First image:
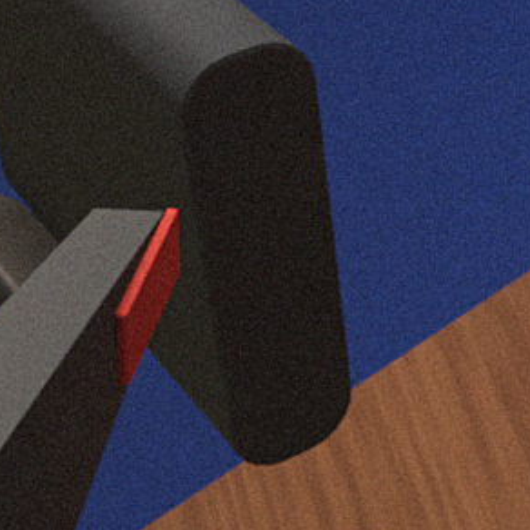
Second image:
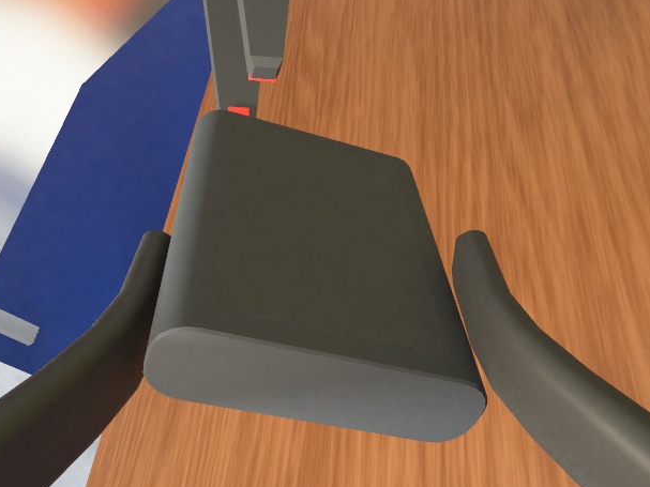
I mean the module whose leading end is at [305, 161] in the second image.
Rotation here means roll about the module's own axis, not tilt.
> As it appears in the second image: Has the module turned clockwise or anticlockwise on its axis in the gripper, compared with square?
clockwise
